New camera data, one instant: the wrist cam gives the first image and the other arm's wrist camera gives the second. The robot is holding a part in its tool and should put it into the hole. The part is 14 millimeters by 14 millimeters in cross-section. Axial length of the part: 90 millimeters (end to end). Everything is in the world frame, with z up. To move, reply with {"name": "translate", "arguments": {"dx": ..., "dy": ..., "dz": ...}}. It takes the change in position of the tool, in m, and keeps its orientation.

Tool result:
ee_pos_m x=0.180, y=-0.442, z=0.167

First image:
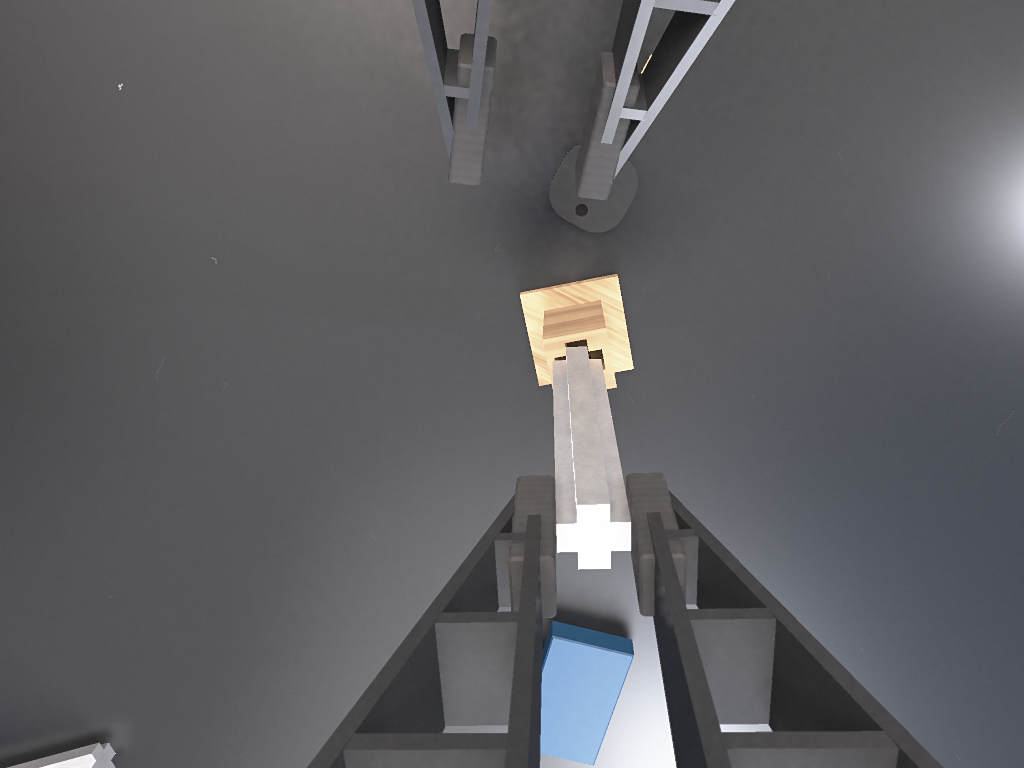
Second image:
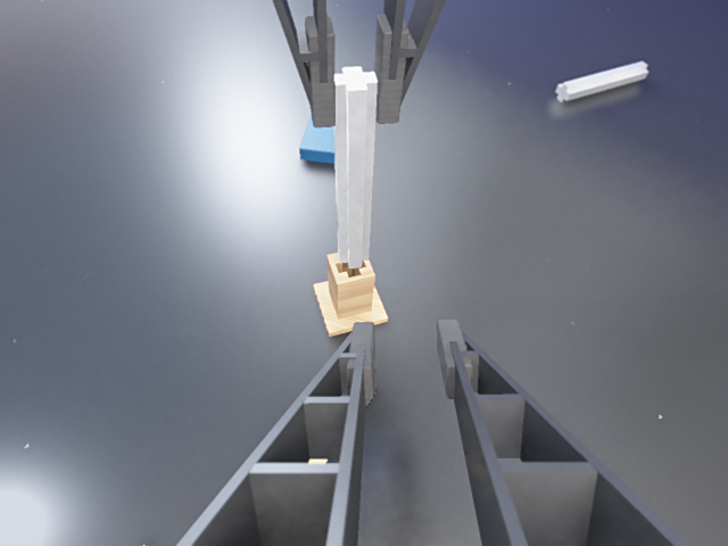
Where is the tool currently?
x=0.180, y=-0.442, z=0.167
